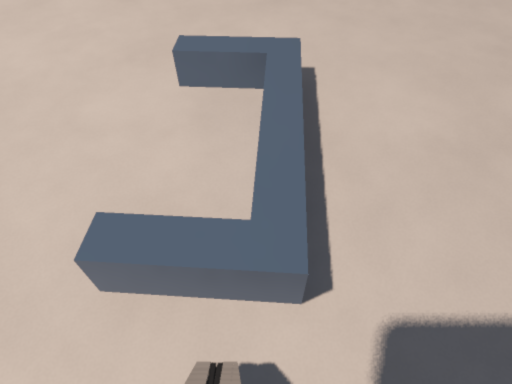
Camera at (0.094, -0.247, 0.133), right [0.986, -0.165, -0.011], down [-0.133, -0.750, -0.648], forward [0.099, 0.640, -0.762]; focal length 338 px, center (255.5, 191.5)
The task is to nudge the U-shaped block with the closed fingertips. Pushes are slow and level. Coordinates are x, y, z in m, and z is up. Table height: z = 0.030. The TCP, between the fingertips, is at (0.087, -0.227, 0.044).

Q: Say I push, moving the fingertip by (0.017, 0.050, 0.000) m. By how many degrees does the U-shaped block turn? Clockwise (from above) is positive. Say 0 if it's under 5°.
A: 0
